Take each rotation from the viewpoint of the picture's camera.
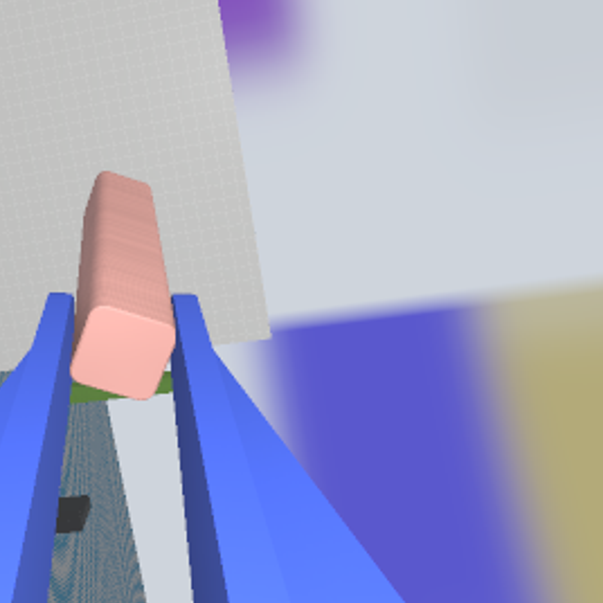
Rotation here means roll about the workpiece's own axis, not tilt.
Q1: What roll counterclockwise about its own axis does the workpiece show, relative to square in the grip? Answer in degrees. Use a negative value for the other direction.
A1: -18
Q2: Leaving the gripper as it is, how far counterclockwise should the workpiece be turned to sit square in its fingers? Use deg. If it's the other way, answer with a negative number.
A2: 18
